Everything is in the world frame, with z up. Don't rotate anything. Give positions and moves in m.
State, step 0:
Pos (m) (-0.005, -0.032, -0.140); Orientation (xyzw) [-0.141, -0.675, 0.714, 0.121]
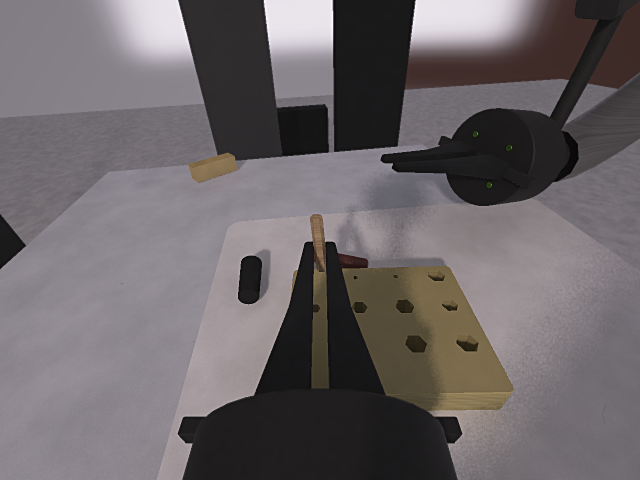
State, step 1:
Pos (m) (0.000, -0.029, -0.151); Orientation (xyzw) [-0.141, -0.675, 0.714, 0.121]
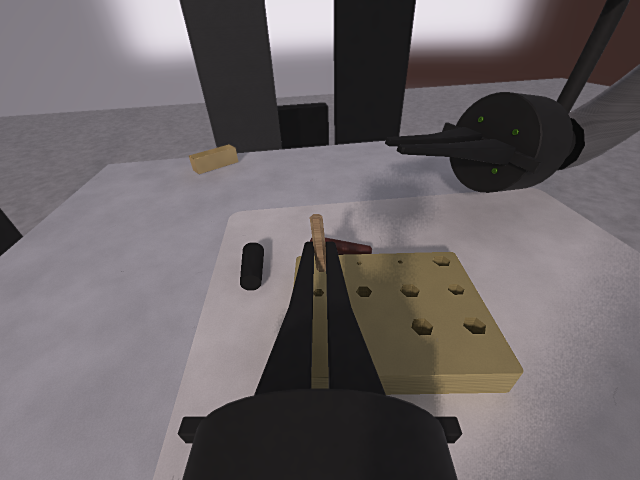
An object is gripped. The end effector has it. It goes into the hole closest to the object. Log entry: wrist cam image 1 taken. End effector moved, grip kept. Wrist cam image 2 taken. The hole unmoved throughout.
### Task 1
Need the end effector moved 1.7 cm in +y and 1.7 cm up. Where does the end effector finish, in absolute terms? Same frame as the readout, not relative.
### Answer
(0.000, -0.012, -0.134)
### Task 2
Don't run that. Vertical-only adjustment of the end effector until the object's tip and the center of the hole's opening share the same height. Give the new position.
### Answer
(0.000, -0.029, -0.172)
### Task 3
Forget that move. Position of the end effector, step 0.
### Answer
(-0.005, -0.032, -0.140)
